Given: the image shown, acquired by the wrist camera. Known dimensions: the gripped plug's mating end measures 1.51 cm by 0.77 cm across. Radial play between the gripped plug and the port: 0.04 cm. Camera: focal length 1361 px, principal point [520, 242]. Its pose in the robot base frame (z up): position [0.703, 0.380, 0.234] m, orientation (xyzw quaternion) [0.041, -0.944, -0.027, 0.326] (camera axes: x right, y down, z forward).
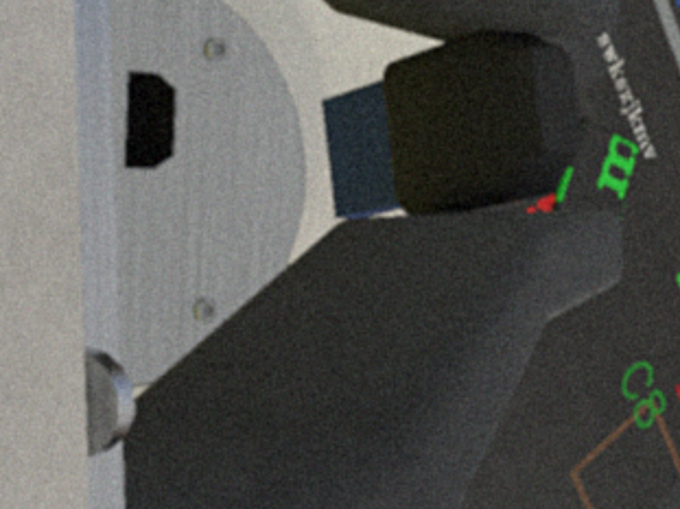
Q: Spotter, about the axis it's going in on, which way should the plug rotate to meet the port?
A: Clockwise
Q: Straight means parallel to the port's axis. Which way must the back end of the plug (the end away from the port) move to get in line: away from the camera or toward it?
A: Toward it
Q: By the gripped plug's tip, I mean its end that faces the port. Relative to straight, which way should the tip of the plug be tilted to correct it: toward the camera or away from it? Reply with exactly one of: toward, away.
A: away
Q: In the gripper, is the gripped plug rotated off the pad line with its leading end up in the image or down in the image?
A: down
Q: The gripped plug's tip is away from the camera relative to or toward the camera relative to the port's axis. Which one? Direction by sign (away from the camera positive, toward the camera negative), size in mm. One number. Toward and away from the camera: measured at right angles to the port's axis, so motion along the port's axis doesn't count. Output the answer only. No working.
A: 0.1
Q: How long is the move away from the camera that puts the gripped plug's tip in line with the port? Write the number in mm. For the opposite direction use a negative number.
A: -0.1
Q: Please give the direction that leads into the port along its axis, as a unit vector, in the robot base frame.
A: [0.00, 0.00, -1.00]
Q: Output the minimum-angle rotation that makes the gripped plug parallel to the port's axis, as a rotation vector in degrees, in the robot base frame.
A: [-13, 8, 0]
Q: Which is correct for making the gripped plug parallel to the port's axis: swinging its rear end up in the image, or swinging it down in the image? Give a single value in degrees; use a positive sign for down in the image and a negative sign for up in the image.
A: 12
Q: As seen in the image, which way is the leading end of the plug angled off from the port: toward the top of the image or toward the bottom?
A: bottom
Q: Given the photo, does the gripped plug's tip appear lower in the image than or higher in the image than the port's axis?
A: lower
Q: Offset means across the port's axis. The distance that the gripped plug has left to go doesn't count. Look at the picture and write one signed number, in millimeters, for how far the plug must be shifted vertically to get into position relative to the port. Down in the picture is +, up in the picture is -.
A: -4.5 mm
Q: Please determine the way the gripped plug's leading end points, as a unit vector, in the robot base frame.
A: [0.13, 0.22, -0.97]
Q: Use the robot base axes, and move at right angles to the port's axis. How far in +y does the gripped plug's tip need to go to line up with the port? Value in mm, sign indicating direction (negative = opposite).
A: -4.5
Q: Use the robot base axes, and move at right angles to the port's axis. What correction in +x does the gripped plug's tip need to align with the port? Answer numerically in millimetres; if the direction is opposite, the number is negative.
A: 0.4
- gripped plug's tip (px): [351, 160]
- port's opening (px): [150, 121]
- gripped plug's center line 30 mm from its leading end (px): [520, 111]
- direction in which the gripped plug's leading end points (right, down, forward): [-0.72, 0.14, 0.68]
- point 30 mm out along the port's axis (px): [232, 122]
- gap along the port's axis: 63.7 mm
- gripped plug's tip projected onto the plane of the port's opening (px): [150, 148]
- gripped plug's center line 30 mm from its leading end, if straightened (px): [492, 168]
